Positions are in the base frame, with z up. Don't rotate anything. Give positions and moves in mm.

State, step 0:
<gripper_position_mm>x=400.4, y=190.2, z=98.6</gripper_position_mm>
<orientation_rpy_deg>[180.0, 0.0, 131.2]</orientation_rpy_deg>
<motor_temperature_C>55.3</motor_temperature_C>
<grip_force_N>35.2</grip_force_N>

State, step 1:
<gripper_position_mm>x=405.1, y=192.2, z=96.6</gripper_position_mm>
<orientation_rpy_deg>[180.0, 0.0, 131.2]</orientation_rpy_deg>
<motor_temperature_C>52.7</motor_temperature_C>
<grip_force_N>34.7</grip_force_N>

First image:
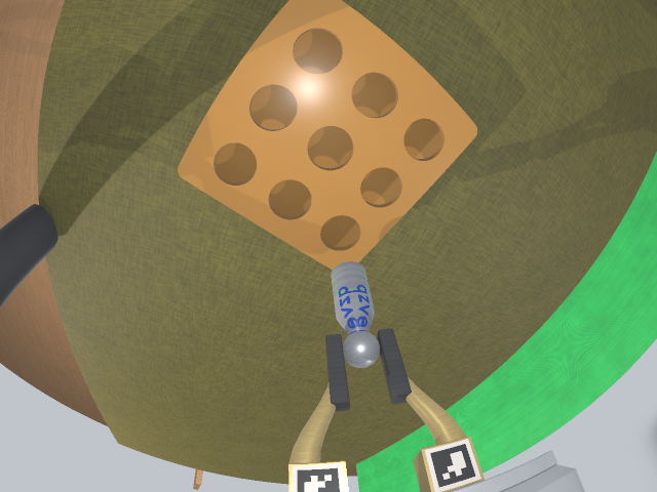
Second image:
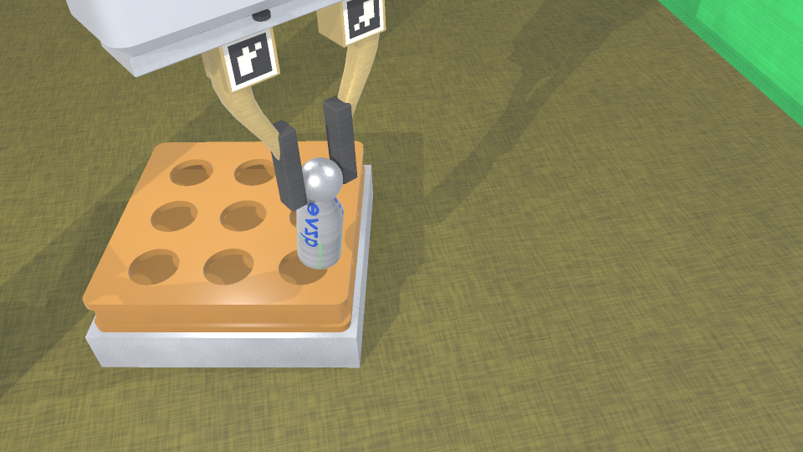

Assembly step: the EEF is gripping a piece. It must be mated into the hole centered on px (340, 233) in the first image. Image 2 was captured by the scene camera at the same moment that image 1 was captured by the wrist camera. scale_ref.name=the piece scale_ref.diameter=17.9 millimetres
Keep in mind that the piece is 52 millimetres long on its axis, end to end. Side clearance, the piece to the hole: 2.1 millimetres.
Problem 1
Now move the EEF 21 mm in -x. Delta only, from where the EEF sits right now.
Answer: x=-21.0, y=0.0, z=0.0
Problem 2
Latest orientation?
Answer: [180.0, 0.0, 131.2]
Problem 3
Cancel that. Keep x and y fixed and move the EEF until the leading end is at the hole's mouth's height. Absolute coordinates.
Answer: x=405.1, y=192.2, z=78.6
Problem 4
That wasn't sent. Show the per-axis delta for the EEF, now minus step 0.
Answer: x=4.7, y=2.0, z=-2.0
